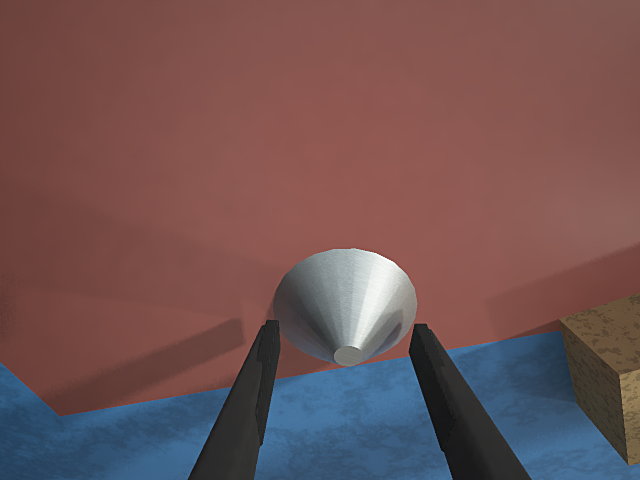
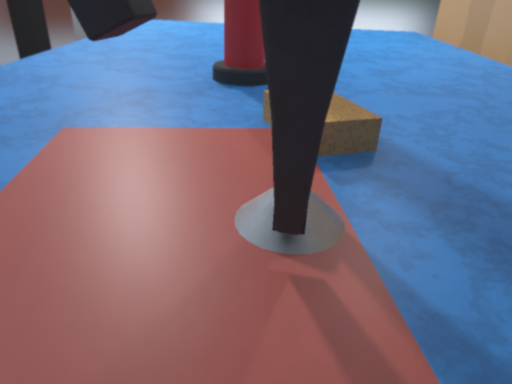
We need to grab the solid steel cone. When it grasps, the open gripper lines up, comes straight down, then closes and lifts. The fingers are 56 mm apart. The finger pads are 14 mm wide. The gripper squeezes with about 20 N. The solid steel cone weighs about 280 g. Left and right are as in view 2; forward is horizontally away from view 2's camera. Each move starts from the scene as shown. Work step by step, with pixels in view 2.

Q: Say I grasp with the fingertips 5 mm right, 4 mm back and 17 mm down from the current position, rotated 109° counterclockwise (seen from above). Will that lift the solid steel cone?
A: Open fingertips: (255, 232) and (346, 227)
Their height above the table: -3 mm
Way in: a finger hits the solid steel cone at (254, 209).
Answer: No

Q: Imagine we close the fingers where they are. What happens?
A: Open fingertips: (289, 227) and (298, 181)
Their height above the table: 13 mm
Way in: clear.
The fingers overlap it by 12 mm from their tips.
They meet a corner or a slope.
That's too steep for friction to hold.
Answer: It slips out of the fingers as they lift.
